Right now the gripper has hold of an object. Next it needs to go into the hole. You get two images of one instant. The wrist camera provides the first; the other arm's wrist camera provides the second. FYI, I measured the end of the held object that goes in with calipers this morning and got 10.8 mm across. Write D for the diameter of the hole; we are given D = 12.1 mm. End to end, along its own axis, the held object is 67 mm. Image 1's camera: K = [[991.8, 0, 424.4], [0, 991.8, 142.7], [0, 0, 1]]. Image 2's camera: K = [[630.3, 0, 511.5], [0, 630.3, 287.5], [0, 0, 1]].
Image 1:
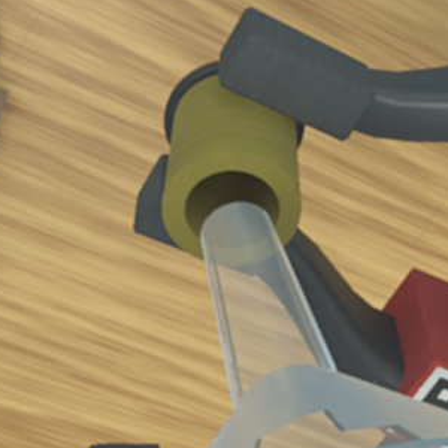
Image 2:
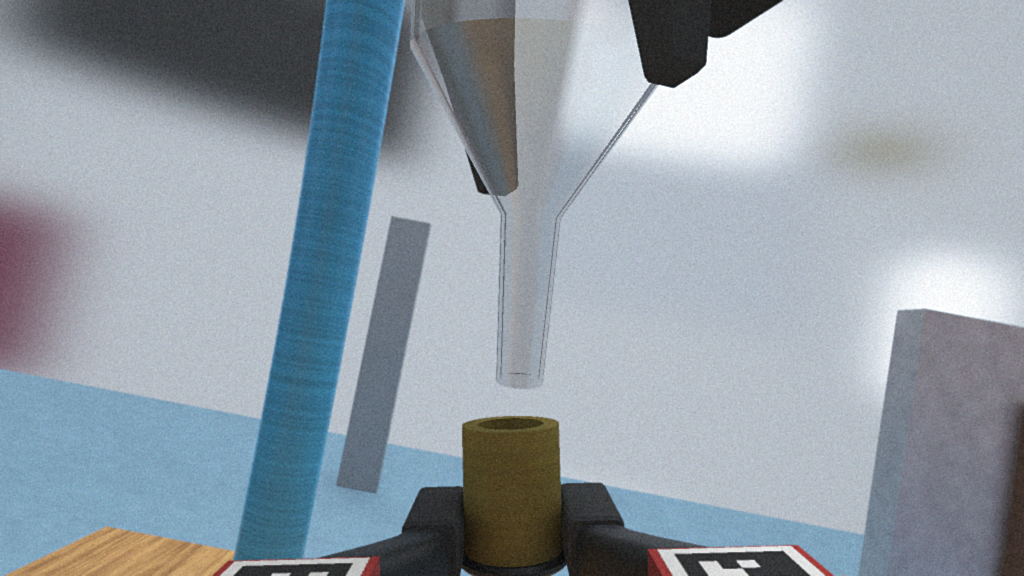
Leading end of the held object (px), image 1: (236, 232)
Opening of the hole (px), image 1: (232, 210)
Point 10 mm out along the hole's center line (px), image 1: (231, 256)
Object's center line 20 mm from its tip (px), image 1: (270, 338)
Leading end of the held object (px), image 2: (519, 382)
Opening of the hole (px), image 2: (510, 423)
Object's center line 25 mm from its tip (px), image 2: (528, 245)
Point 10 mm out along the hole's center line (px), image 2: (509, 368)
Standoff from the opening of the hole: 7 mm
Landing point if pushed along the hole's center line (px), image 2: (520, 423)
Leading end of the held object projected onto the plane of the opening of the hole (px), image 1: (237, 198)
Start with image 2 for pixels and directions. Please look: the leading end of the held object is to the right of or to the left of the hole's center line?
Right
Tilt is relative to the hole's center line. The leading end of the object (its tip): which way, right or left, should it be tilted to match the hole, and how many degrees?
Right, 5°
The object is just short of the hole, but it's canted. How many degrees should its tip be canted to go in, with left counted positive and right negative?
-5°
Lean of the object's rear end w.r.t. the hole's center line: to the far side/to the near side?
Near side
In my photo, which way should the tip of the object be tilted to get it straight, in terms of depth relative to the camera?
Toward the camera
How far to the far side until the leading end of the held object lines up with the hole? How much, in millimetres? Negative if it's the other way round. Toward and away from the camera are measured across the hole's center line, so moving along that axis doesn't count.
0
